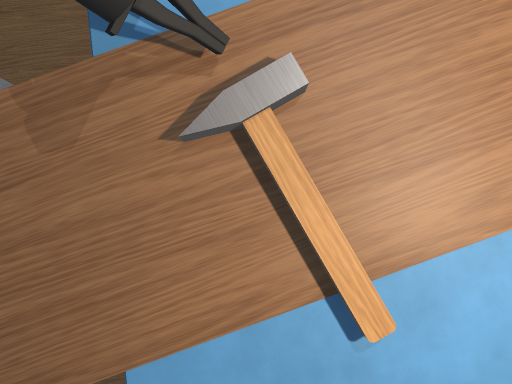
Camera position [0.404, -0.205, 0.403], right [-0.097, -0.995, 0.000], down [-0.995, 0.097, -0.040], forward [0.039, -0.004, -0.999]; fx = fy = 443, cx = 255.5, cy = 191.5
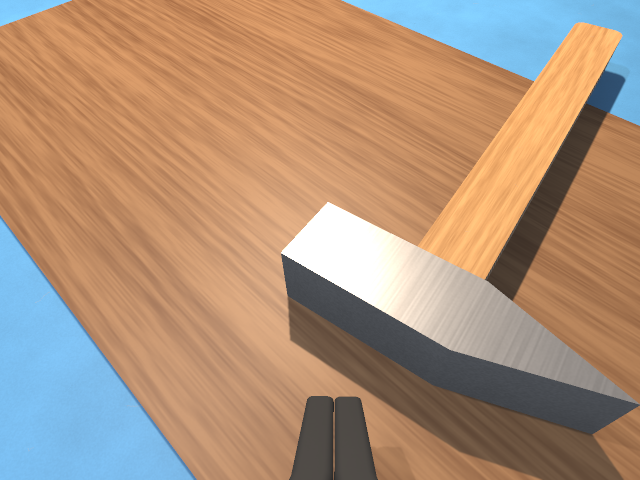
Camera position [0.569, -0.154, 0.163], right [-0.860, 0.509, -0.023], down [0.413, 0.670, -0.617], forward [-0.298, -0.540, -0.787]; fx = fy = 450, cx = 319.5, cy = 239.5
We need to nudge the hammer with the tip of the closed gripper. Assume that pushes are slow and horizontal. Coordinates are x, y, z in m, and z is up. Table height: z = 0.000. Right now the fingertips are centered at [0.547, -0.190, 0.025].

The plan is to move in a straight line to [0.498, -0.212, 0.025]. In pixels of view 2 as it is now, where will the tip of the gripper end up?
[417, 288]

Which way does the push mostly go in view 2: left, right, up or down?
up

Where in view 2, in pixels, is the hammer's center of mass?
[428, 283]

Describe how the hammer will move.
It slides along with almost no turn.

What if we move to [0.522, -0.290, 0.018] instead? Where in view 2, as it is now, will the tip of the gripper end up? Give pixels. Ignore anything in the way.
[264, 192]

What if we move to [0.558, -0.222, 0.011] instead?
[260, 363]
